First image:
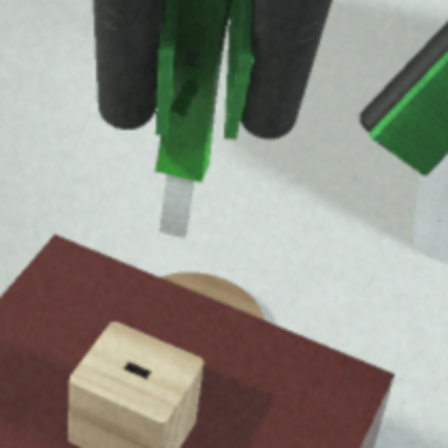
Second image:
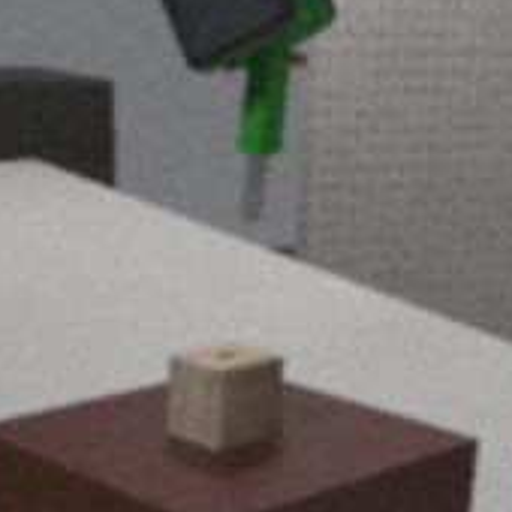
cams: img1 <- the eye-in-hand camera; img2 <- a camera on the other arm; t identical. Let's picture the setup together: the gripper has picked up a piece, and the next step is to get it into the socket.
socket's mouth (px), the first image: [137, 370]
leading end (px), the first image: [173, 232]
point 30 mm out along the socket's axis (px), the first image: [148, 241]
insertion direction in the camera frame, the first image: [-0.09, 0.77, 0.63]
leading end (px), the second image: [250, 221]
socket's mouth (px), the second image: [226, 355]
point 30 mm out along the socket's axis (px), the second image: [230, 198]
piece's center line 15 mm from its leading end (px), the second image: [260, 136]
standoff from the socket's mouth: 26.9 mm
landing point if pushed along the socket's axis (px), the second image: [246, 363]
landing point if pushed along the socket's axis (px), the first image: [161, 345]
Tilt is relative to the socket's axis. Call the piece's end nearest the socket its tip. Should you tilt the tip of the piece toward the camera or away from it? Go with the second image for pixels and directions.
toward
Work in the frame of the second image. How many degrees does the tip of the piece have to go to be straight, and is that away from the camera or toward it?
4°, toward the camera
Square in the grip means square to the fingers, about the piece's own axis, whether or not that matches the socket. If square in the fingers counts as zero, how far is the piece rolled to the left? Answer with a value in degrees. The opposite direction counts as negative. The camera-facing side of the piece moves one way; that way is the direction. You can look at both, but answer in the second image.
13
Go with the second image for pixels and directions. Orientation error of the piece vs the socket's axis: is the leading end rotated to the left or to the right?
left
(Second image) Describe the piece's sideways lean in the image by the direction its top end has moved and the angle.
Right, 5°
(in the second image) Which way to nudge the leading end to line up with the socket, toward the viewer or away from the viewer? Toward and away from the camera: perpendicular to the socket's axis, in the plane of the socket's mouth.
away
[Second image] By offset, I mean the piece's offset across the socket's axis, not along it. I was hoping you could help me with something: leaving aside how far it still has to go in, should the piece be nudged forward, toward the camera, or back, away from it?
back
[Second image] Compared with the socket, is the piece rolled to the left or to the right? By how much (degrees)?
right, 11°
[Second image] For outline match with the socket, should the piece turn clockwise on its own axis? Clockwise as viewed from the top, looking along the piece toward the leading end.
yes
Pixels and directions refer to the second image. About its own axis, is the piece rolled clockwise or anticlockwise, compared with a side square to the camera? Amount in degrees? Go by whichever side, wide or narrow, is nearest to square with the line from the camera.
Hard to tell from this view: probably between 45° clockwise and 14° anticlockwise. I'd look again from closer, or from another side.
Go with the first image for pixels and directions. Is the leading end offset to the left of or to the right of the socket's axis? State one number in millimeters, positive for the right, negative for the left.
3.7
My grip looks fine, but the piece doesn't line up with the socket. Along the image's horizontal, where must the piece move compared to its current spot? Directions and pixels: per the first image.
To the left of it.
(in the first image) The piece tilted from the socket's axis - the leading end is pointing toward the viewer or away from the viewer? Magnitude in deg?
toward, 6°
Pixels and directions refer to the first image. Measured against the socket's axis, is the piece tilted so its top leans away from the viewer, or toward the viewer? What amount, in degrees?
away, 6°
